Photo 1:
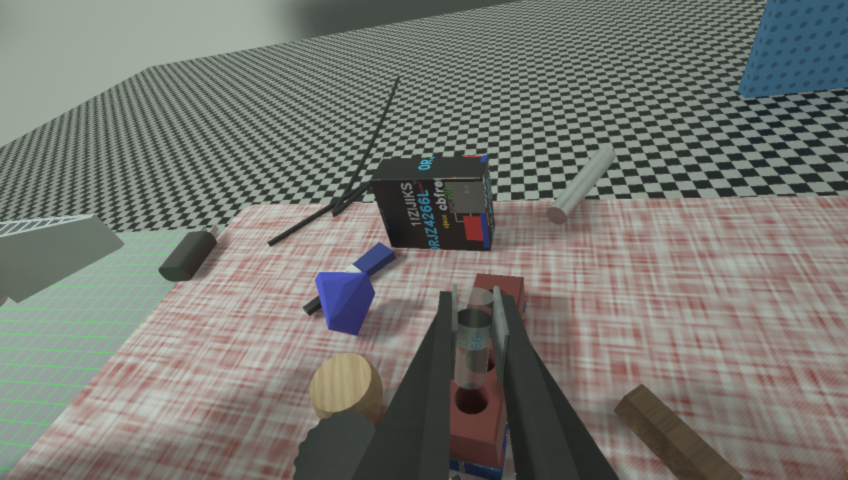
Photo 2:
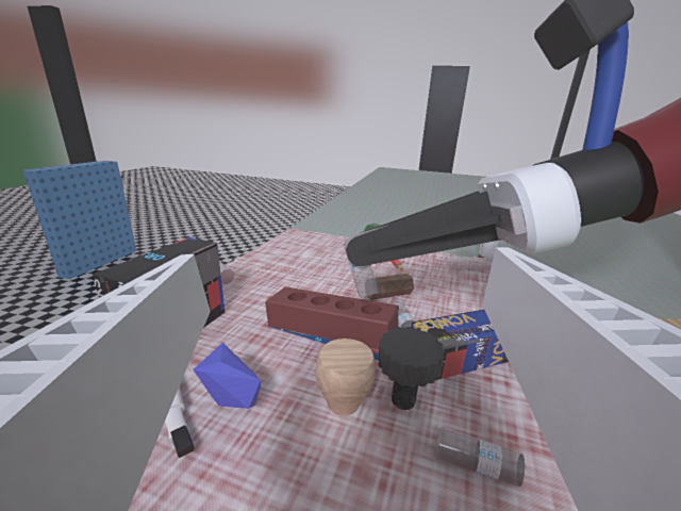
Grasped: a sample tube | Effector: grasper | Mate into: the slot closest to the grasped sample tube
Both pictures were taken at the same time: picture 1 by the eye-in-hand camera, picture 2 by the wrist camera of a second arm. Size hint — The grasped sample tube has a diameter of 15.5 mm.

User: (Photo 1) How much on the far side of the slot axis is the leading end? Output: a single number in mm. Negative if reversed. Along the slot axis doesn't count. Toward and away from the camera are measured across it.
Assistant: 1.6
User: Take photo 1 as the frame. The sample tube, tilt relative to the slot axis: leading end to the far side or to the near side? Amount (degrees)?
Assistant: 15 degrees to the near side
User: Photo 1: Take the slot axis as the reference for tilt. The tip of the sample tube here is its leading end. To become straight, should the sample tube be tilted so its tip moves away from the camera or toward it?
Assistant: It should be tilted so its tip moves away from the camera.
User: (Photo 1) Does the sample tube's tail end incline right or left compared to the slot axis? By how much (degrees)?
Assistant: 11 degrees right
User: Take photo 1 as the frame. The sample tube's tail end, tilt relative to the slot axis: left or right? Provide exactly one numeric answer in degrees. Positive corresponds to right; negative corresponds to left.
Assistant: 11
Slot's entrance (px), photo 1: (471, 398)
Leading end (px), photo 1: (468, 378)
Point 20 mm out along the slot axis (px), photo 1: (467, 372)
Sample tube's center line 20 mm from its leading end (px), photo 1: (471, 341)
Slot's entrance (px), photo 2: (371, 309)
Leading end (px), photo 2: (368, 293)
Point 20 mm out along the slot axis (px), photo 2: (370, 285)
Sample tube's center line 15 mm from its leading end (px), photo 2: (363, 275)
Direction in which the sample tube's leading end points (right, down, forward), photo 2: [0.29, 0.94, 0.16]
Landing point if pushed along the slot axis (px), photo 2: (369, 309)
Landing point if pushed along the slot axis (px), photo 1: (471, 395)
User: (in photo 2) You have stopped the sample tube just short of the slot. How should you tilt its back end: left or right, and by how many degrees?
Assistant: Right, 15°
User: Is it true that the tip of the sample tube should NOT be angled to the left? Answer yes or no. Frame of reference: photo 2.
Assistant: no
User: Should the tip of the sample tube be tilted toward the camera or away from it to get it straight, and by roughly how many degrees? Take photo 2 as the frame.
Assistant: Away from the camera, 11°
